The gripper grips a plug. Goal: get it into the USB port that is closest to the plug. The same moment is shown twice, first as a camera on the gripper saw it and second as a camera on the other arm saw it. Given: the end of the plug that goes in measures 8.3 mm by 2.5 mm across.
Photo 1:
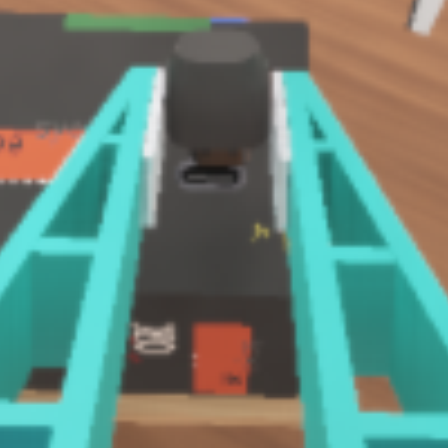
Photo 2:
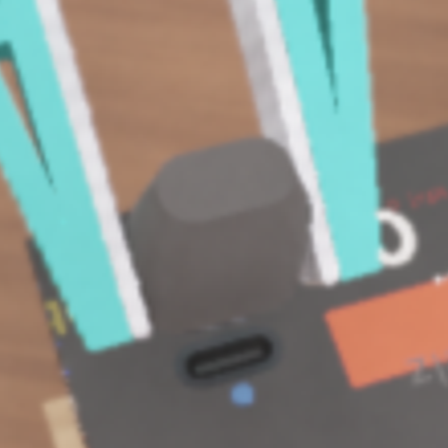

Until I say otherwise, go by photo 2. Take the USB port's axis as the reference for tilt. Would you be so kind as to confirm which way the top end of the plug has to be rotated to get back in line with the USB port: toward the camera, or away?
Away
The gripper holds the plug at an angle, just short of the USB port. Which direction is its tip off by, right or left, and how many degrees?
Left, 4 degrees
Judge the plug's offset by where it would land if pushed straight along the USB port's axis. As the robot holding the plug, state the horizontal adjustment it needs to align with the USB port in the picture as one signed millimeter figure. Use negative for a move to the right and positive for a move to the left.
-1.5 mm
